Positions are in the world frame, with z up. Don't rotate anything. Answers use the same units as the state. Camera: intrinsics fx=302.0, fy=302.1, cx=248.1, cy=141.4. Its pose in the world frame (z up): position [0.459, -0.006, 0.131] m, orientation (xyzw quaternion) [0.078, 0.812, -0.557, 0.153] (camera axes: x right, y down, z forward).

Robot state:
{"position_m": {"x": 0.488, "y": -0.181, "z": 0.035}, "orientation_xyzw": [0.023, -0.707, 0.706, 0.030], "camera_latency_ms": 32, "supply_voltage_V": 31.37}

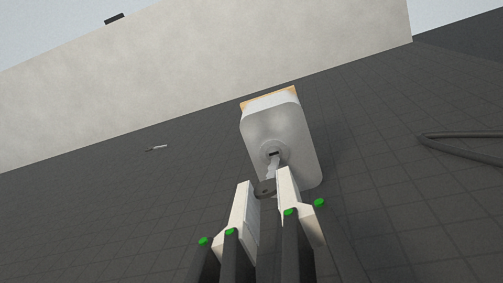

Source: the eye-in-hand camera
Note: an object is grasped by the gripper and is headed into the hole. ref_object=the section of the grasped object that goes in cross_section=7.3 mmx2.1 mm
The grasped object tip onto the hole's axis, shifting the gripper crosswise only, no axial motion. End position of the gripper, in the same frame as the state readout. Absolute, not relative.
{"x": 0.488, "y": -0.181, "z": 0.038}

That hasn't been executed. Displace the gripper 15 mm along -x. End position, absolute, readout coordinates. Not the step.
{"x": 0.473, "y": -0.181, "z": 0.035}

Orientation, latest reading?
[0.023, -0.707, 0.706, 0.030]
